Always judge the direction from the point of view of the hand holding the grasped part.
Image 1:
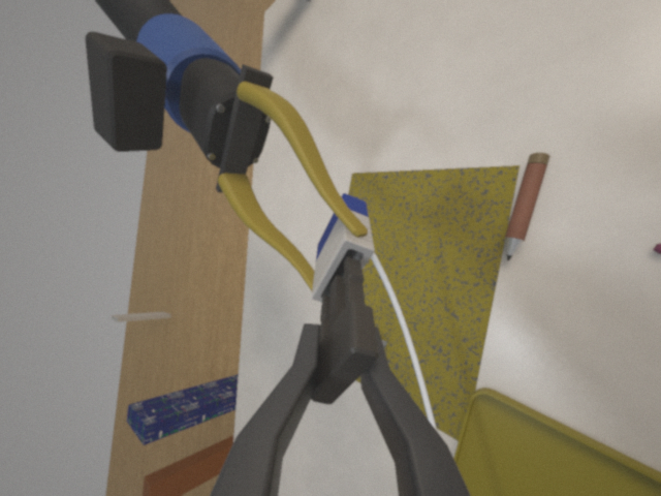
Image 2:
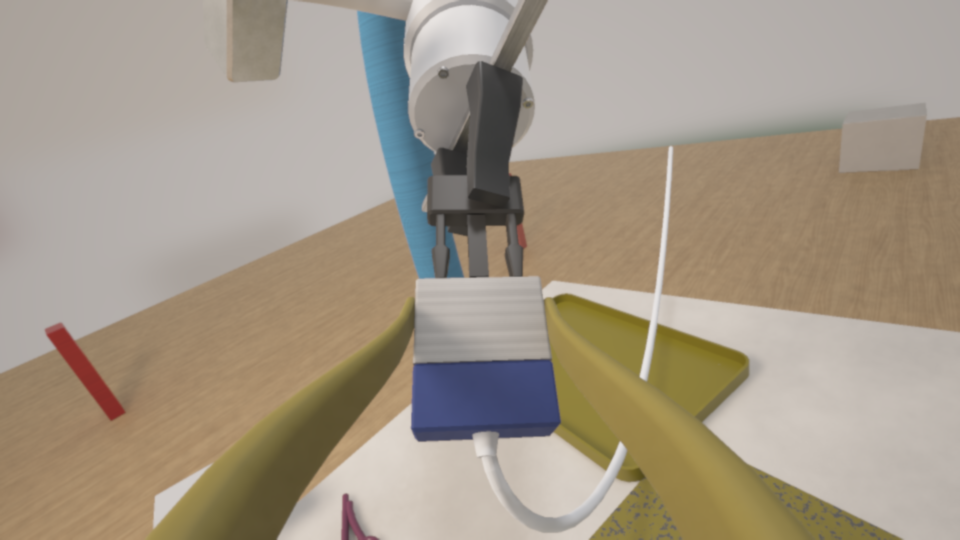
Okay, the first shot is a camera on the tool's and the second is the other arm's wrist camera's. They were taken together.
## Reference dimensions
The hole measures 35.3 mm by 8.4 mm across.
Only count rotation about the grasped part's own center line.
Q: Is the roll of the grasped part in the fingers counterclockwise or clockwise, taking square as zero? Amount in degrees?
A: 21.0° clockwise
